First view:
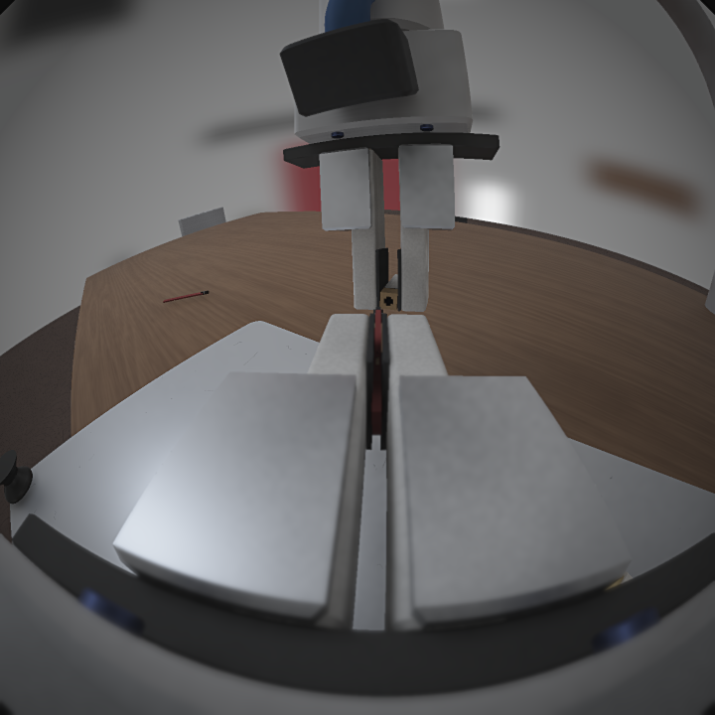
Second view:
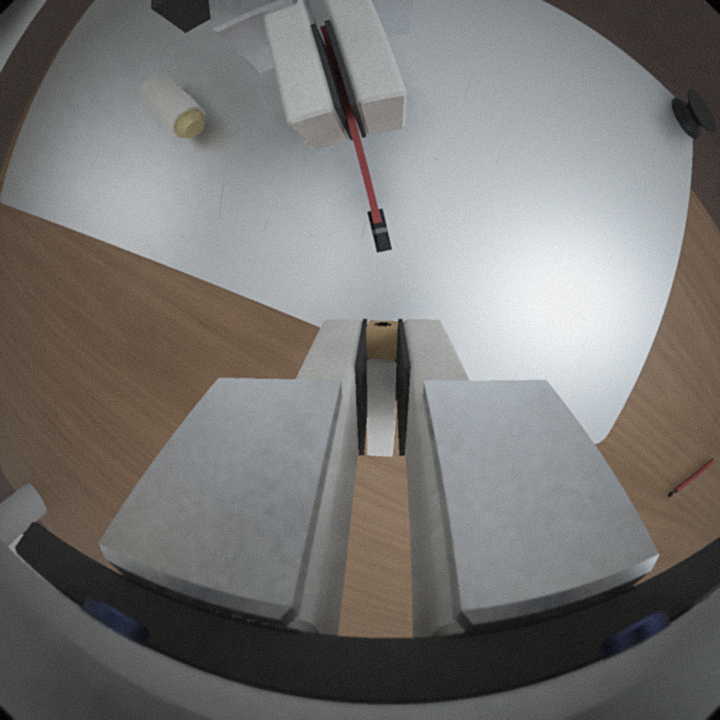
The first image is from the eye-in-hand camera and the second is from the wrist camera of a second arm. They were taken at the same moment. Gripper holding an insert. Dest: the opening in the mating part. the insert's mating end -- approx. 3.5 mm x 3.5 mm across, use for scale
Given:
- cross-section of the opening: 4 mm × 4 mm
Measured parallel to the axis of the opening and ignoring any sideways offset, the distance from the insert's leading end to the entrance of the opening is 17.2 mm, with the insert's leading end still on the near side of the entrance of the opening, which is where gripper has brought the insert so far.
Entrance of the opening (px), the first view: [388, 301]
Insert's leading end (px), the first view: [378, 311]
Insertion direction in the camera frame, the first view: [0.28, -0.45, 0.85]
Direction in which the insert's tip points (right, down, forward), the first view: [0.07, -0.47, 0.88]
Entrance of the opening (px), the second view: [382, 324]
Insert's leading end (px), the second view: [384, 251]
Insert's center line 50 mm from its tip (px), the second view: [334, 60]
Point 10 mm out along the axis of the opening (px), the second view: [382, 282]
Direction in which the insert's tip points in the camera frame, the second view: [0.23, 0.91, 0.34]
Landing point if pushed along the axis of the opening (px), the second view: [384, 325]
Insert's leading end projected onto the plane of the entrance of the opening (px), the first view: [387, 298]

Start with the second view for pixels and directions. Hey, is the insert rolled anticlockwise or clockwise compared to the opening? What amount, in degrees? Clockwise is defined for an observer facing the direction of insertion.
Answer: Can't tell exactly from this view: probably between 8° clockwise and 21° anticlockwise. I'd look again from closer, or from another side.

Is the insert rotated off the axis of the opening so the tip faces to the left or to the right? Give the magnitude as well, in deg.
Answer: Right, 12°

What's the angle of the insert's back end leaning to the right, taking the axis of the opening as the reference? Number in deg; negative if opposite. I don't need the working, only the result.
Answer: -12

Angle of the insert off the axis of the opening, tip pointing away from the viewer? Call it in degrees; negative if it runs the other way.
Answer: -1

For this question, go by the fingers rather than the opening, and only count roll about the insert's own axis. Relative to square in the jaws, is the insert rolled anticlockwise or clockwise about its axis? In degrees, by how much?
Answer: Unclear from this view: somewhere between 9° clockwise and 20° anticlockwise. I'd look again from closer, or from another side.

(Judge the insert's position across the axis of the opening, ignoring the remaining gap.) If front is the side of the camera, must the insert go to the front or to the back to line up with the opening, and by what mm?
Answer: To the back, 1.3 mm.

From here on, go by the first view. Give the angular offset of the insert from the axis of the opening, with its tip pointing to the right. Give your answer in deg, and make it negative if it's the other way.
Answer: -12

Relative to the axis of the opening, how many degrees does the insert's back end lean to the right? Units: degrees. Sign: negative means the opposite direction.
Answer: 12
